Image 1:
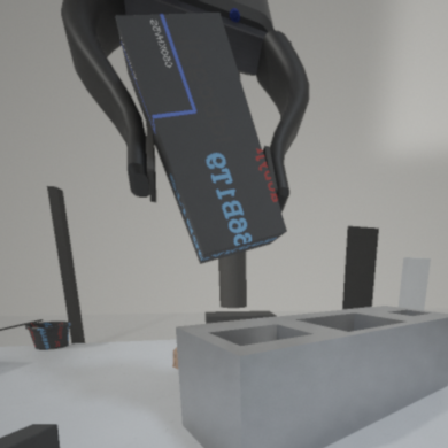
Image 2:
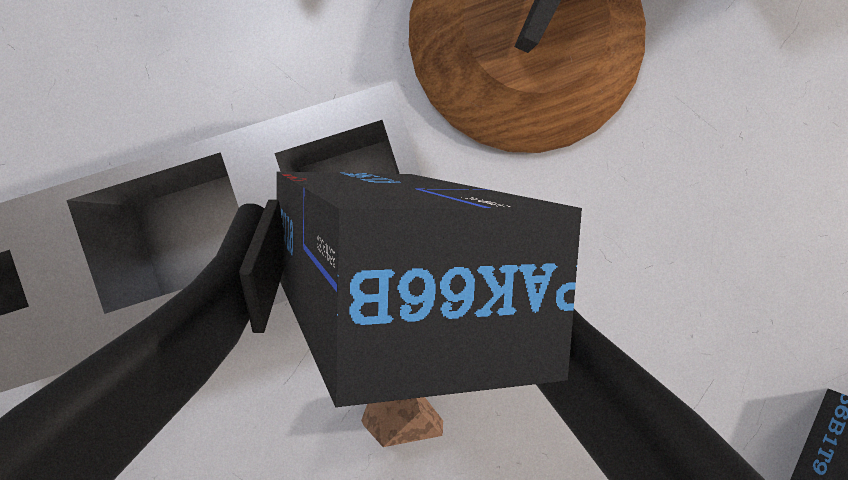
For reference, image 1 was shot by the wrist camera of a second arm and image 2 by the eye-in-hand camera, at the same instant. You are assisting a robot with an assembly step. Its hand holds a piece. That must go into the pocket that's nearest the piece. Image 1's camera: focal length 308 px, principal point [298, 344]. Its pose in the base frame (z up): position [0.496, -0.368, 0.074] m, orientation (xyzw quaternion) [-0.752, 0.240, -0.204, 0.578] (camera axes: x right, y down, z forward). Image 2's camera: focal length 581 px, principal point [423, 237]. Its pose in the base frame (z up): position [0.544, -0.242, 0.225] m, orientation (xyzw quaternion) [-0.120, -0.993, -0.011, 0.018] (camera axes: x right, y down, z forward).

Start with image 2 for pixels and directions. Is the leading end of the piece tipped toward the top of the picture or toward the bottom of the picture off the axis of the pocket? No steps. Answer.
Up
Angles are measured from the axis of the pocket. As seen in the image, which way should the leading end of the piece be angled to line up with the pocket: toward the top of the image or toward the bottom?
bottom
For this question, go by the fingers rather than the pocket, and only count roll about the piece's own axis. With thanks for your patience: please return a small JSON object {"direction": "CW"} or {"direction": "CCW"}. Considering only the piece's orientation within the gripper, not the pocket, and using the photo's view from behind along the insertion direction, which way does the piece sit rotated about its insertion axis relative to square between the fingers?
{"direction": "CW"}
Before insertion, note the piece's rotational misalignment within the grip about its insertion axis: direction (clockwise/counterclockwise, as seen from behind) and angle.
Clockwise, 2°
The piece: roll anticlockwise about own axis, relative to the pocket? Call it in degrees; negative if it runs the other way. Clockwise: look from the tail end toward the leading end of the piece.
-18
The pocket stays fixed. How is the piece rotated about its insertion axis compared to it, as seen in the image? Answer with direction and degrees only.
clockwise 18 degrees
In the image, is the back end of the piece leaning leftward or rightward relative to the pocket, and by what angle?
Rightward, 17°
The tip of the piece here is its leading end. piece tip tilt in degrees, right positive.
-17
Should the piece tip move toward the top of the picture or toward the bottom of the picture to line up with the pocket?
Up
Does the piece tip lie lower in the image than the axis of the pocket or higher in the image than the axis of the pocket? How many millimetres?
Lower, 14.4 mm
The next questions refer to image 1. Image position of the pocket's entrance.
[261, 333]
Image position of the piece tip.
[241, 248]
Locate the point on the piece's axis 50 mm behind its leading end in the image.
[196, 117]
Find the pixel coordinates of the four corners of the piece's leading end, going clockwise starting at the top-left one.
[204, 254], [287, 231], [270, 244], [199, 264]
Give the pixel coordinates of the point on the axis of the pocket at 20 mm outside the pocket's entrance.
[261, 282]
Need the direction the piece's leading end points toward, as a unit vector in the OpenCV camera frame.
[0.30, 0.93, 0.22]
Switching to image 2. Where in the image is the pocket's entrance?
[341, 176]
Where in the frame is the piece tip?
[345, 222]
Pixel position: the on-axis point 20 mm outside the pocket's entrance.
[333, 170]
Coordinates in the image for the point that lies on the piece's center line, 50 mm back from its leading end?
[407, 264]
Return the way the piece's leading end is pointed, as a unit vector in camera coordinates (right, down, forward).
[-0.33, -0.16, 0.93]
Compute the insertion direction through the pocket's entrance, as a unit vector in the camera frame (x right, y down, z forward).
[-0.04, -0.02, 1.00]
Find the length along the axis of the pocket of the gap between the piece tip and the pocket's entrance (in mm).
33.0 mm
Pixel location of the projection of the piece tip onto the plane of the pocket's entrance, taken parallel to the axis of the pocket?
[356, 223]
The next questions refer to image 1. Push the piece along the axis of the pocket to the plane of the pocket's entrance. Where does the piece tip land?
[242, 327]
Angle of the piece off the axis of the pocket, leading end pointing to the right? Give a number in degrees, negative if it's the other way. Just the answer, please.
+19
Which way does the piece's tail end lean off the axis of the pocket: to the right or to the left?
Left
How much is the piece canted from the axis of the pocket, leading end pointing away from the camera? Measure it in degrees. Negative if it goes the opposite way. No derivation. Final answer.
-4
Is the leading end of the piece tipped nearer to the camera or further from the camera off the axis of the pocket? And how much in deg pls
Nearer, 4°
